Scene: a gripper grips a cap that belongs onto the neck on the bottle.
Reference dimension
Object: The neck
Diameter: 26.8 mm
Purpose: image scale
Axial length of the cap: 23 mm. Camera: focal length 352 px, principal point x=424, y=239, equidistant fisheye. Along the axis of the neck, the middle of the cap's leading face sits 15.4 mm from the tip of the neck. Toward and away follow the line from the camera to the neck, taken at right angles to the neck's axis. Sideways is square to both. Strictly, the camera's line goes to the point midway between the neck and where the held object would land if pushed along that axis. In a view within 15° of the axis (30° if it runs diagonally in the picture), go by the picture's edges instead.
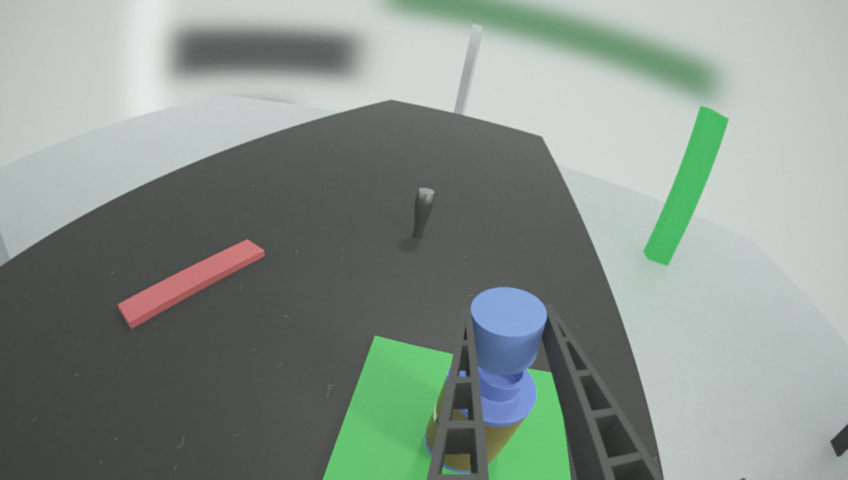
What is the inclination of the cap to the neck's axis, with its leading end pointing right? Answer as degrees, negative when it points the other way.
10
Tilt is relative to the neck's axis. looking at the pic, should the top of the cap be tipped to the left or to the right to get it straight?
right
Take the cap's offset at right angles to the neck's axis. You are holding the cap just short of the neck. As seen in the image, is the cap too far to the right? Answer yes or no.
No
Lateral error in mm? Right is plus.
-4 mm
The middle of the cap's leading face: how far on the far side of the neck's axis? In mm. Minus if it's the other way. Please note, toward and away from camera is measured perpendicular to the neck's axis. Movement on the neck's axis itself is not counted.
-5
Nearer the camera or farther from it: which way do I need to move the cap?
Farther from it.
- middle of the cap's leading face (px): x=502, y=348
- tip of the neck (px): x=502, y=366
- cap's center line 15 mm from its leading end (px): x=506, y=323
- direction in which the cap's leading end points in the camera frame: [0.01, 0.88, 0.48]
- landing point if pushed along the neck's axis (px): x=491, y=370
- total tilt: 11 degrees
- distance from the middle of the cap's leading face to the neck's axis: 6 mm
